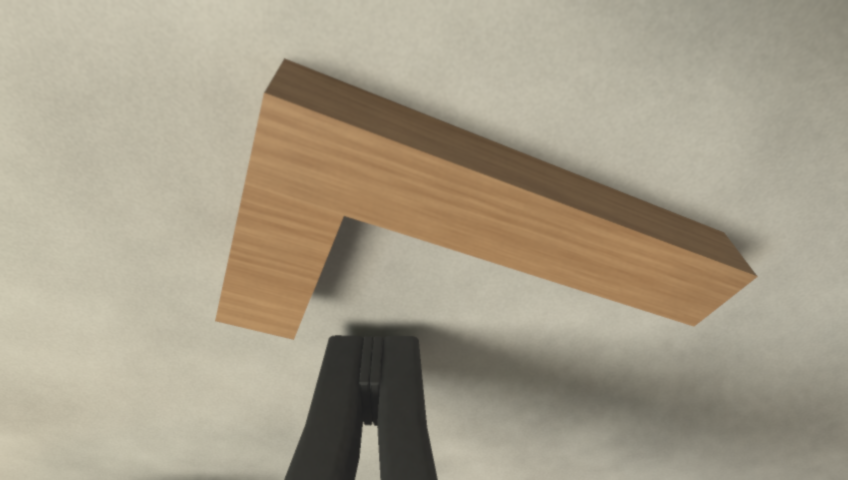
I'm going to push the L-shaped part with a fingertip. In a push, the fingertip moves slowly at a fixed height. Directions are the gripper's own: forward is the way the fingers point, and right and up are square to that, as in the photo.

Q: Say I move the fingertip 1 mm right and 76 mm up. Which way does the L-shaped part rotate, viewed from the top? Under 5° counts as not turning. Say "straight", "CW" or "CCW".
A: CW

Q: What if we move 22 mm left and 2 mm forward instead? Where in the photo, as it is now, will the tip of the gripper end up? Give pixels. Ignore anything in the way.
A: (297, 350)

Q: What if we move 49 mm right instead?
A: (546, 360)
